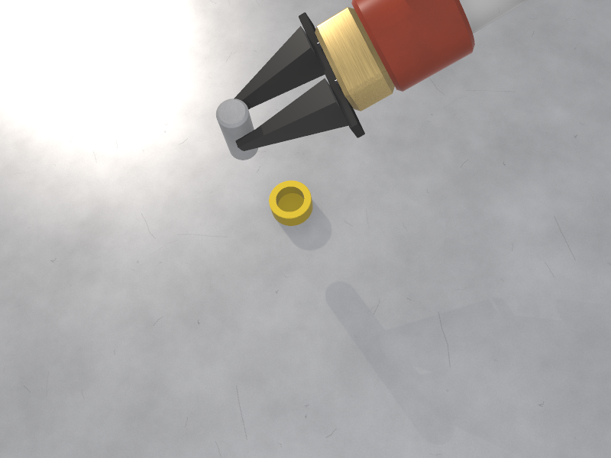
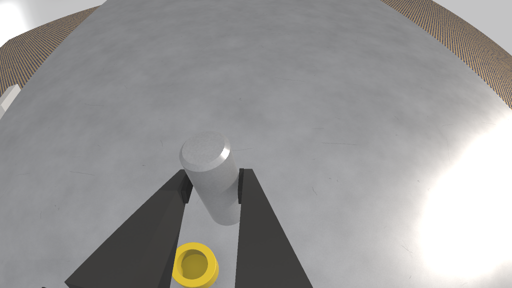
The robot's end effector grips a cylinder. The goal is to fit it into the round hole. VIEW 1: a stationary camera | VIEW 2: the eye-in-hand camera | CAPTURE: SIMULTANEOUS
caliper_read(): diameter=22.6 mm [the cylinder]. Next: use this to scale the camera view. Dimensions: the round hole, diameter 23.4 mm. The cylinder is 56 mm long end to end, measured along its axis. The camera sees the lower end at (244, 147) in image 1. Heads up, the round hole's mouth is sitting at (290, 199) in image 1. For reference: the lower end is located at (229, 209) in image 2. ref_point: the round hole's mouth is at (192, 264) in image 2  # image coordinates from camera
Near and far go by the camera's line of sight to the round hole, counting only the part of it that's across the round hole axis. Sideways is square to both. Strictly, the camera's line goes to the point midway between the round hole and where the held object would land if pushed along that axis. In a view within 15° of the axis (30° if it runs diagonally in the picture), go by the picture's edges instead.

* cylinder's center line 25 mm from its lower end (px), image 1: (239, 132)
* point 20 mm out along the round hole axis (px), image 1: (287, 187)
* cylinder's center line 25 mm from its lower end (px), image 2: (219, 186)
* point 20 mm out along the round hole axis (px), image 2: (185, 255)
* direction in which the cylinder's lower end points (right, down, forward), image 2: [0.11, 0.66, 0.74]
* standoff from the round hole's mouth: 46.8 mm
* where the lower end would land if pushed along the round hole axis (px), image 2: (235, 238)
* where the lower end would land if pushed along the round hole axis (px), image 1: (254, 177)

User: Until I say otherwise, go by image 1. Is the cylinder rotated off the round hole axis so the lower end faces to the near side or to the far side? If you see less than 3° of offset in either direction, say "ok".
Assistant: far side

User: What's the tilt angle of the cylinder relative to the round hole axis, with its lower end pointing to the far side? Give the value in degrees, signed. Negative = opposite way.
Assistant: 6

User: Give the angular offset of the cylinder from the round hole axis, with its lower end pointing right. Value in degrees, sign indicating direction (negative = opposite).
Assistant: -1

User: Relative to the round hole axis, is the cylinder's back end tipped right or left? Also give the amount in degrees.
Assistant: 1° right

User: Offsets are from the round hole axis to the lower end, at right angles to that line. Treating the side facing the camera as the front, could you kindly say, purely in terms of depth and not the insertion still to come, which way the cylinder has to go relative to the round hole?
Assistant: Toward the front

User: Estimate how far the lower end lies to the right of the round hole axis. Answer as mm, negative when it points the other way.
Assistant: -22.4

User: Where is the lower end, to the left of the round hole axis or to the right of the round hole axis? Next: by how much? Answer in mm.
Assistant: 22.4 mm left

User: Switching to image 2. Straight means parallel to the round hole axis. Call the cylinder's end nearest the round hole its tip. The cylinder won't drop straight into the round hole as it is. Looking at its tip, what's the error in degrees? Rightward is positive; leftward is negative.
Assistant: +6°

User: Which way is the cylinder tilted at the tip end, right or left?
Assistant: Right
